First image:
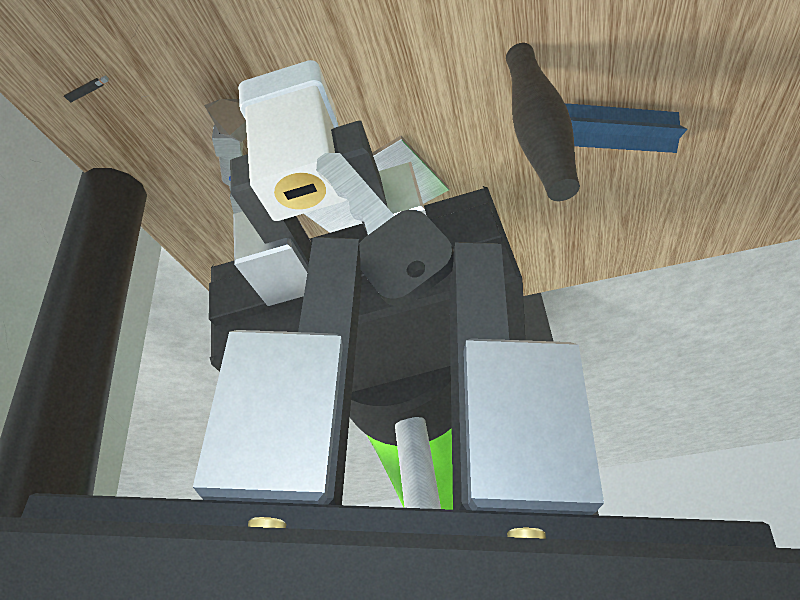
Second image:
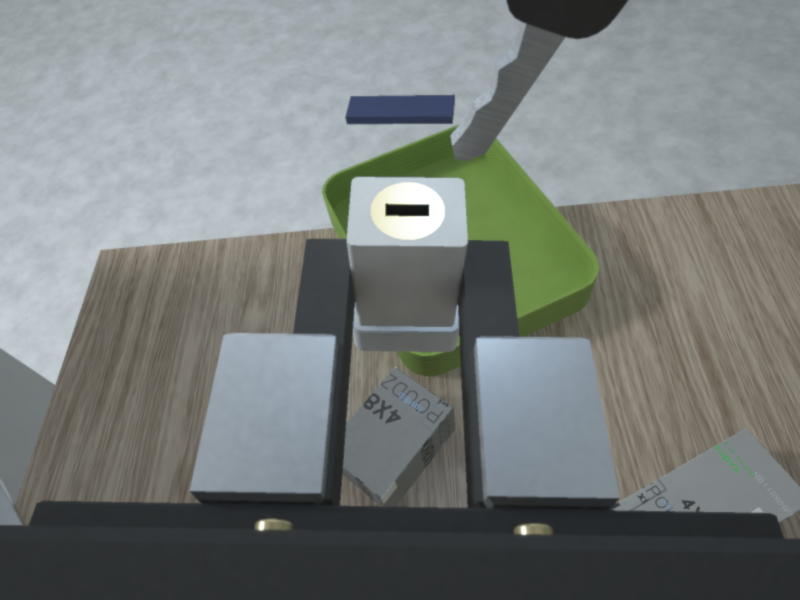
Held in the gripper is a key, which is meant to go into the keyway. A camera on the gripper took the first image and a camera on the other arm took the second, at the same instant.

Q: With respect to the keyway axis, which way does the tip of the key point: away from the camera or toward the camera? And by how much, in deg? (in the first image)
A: away, 5.5°

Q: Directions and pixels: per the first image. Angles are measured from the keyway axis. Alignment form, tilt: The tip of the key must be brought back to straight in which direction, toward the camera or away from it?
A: The tip must be brought back 5.5° toward the camera.

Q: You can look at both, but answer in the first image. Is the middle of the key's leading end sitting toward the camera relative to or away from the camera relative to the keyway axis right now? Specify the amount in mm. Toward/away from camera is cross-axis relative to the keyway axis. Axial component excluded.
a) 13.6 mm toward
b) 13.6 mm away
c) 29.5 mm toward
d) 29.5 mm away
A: a

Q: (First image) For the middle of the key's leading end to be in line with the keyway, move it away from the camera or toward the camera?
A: away

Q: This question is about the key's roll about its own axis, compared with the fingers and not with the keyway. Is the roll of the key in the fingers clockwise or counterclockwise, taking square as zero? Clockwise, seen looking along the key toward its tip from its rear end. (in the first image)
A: counterclockwise

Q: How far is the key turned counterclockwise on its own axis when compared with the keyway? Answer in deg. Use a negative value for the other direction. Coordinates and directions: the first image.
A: 6.2

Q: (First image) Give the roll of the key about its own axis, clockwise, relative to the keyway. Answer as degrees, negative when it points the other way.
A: -6.2

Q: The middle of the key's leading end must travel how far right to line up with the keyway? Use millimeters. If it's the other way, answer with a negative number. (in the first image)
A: -7.1

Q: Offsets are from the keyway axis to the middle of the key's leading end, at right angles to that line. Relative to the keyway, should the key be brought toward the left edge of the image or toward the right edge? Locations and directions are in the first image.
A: It should be brought toward the left edge.

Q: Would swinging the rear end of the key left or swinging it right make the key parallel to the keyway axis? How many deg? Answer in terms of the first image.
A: left, 20.6°

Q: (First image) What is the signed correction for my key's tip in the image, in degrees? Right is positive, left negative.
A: 20.6°
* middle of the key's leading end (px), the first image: [323, 159]
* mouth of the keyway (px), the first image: [300, 191]
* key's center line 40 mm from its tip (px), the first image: [408, 261]
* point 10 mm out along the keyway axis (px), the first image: [304, 219]
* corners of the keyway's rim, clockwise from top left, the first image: [283, 192], [313, 183], [317, 191], [287, 200]
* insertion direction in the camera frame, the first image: [-0.19, -0.83, 0.53]
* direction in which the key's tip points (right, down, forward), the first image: [-0.52, -0.67, 0.52]
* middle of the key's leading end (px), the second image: [459, 154]
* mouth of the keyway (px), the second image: [407, 210]
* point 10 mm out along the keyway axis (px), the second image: [408, 172]
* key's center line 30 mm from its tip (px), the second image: [545, 19]
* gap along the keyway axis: 3.3 mm
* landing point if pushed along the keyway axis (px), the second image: [457, 167]
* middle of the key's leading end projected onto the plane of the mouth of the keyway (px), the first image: [321, 150]
